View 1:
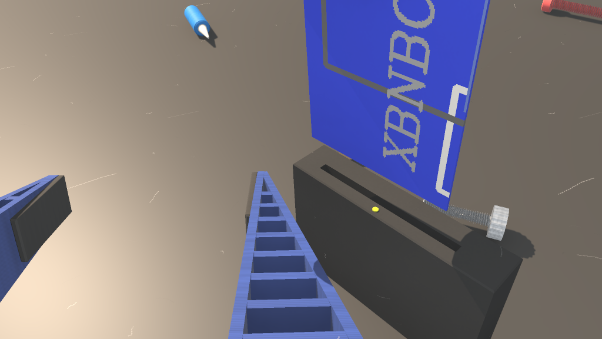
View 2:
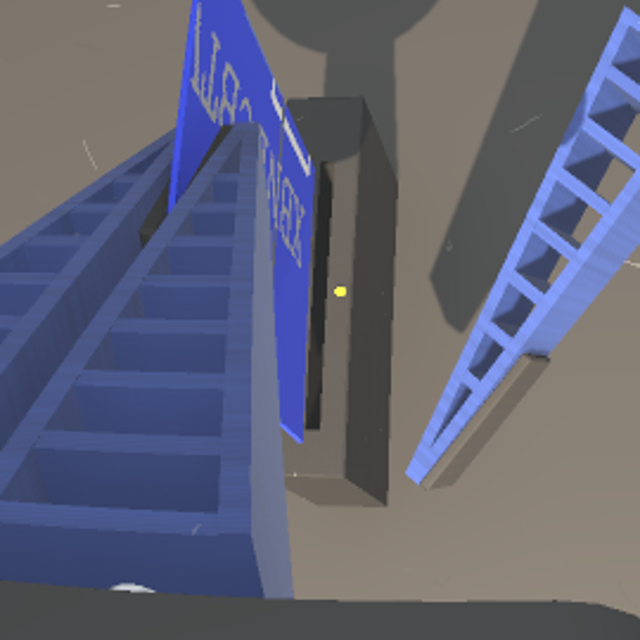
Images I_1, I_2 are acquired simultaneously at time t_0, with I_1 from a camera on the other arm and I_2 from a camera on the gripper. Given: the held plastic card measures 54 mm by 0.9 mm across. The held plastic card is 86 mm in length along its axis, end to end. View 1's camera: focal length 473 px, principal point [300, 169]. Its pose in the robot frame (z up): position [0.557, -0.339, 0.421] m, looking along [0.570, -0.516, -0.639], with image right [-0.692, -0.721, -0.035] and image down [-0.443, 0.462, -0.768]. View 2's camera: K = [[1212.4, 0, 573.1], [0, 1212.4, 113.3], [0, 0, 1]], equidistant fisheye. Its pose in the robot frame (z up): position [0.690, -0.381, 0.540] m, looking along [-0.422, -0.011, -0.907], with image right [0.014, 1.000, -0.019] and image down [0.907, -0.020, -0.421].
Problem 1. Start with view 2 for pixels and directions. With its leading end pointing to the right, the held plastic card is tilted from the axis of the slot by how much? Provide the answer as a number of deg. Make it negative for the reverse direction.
-2

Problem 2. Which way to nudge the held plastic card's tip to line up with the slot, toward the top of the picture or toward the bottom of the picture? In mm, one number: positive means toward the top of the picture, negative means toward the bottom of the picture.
+5.2

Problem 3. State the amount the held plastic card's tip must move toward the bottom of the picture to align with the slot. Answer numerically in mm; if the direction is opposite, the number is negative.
-5.2
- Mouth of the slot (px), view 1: [383, 203]
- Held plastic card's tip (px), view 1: [373, 170]
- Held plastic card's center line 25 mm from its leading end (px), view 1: [376, 104]
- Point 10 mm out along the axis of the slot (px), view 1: [386, 180]
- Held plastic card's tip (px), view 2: [305, 301]
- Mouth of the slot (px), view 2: [319, 291]
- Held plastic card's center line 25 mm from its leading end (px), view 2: [278, 259]
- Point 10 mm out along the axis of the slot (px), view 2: [308, 276]
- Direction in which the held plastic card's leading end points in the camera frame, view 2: [-0.02, 0.42, 0.91]
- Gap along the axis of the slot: 11.4 mm
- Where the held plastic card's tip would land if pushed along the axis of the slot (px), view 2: [318, 317]
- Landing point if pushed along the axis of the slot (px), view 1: [371, 196]

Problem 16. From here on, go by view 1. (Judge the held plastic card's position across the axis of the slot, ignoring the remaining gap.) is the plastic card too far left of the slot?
yes

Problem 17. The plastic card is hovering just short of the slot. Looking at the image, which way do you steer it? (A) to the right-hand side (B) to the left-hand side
A
